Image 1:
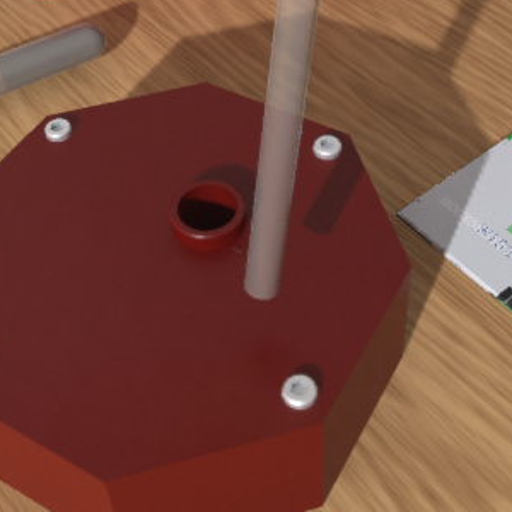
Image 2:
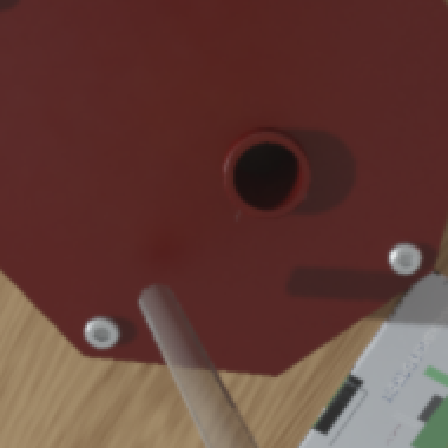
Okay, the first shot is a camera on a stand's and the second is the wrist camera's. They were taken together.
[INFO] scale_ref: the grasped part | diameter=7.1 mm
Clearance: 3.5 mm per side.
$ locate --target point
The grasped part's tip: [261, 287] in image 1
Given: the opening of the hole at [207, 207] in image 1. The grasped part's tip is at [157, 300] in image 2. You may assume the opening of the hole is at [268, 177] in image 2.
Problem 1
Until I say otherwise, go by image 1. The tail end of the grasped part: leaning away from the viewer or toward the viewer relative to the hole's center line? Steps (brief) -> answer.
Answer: If it were straight, the grasped part would be seen about 36° from end-on
It's seen about 48° from end-on
Its tail end leans 48 - 36 = 12° away from the viewer, so its leading end points toward the viewer
Answer: away

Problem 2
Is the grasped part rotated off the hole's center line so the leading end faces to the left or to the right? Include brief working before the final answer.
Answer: Leading end at [261, 287]
50 mm back along its center line: [288, 76]
If it were straight, that would be at [249, 111]
The difference has a component of 45.3 px to the right
At about 5.77 px/mm, that's 45.3 / 5.77 = 7.9 mm
Its tail end leans asin(7.9 / 50) = 9° that way, so its leading end points to the left
Answer: left

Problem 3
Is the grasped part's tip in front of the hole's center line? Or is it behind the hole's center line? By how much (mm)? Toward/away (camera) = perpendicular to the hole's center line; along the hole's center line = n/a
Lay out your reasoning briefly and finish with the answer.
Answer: Image 1: leading end at [261, 287], hole at [207, 207]
Image 2: leading end at [157, 300], hole at [268, 177]
Let g be the gap along the axis, d the offset away from image 1's camera, and s the offset to the right in image 1
s ≈ 10.0 mm
In image 1 it looks -17.6 mm out along the axis: 0.65 g + 0.76 d - 0.03 s = -17.6
In image 2 it looks -28.7 mm across the axis (right is positive): 0.99 d + 0.15 s = -28.7
Solving: g = 9.1 mm, d = -30.5 mm
Answer: 30.5 mm in front
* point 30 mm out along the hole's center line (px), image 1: [195, 114]
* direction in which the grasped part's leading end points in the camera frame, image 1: [-0.09, 0.85, 0.53]
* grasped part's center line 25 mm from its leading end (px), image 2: [187, 359]
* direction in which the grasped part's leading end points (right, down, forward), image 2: [-0.38, -0.47, 0.80]
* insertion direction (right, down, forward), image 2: [-0.15, -0.44, 0.88]
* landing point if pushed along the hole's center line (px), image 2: [158, 284]
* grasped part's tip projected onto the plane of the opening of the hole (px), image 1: [263, 312]
